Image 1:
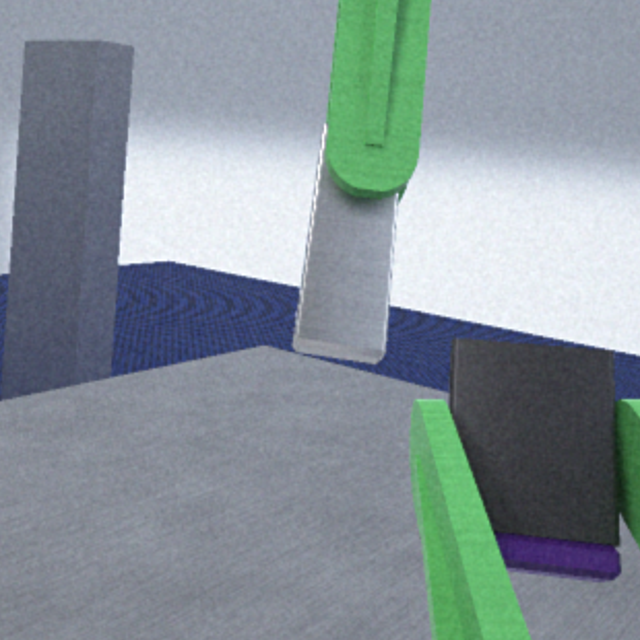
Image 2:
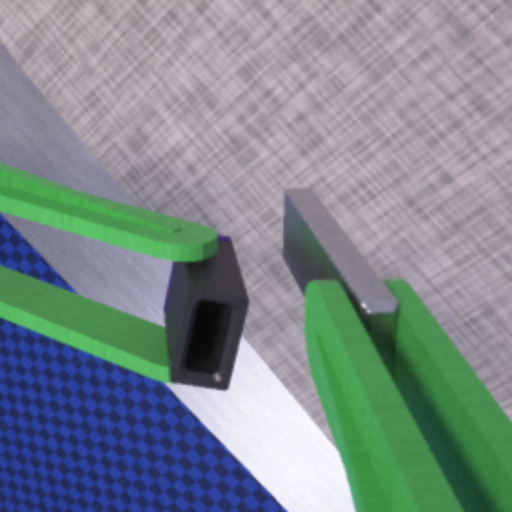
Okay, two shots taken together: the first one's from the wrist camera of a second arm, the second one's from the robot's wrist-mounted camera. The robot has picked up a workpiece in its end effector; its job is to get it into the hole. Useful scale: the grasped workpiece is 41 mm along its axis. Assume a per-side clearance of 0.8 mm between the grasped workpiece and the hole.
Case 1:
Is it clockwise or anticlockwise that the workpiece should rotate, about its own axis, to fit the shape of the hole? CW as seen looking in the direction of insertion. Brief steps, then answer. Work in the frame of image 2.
Across its tip, its midline runs from (285, 222) to (306, 221)
Matched to the hole, that would run from (285, 220) to (306, 223)
So it's rolled about 11° anticlockwise
Final answer: clockwise
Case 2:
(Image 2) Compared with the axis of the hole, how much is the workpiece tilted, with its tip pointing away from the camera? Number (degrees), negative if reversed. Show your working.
If it were straight, the workpiece would be seen about 27° from end-on
It's seen about 30° from end-on
Its rear end leans 30 - 27 = 3° further from the camera, so its tip points nearer to the camera
Final answer: -3
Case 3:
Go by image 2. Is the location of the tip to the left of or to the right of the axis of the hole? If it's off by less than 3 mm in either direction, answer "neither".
right
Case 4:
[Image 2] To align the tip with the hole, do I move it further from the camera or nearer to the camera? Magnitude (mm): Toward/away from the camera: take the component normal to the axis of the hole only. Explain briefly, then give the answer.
Image 2: tip at (296, 221), hole at (209, 341)
Image 1: tip at (337, 355), hole at (527, 355)
Let g be the gap along the axis, d the offset away from image 2's camera, and s the offset to the right in image 2
s ≈ 22.2 mm
In image 2 it looks -18.2 mm out along the axis: 0.54 g + 0.83 d - 0.11 s = -18.2
In image 1 it looks -1.7 mm out along the axis: 0.97 g - 0.14 d - 0.21 s = -1.7
Solving: g = 0.3 mm, d = -19.2 mm
Final answer: further, 19.2 mm
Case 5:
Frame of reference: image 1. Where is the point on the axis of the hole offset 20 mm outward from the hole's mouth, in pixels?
(528, 221)
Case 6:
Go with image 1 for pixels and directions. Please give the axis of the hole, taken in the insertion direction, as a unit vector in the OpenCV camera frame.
[-0.12, 0.90, -0.42]
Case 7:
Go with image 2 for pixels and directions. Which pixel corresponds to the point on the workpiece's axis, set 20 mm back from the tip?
(330, 275)
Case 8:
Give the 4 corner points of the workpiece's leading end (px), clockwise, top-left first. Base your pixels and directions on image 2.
(286, 189), (307, 188), (305, 252), (284, 253)
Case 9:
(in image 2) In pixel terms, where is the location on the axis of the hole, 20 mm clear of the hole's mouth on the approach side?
(221, 407)
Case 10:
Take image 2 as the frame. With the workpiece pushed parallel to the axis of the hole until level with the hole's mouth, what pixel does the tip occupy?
(295, 220)
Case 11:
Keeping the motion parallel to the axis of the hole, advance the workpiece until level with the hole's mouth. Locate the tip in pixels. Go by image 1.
(337, 357)
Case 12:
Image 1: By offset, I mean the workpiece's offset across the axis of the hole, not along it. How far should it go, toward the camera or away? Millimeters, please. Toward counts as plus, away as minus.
+11.2 mm
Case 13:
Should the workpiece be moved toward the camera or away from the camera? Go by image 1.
toward the camera
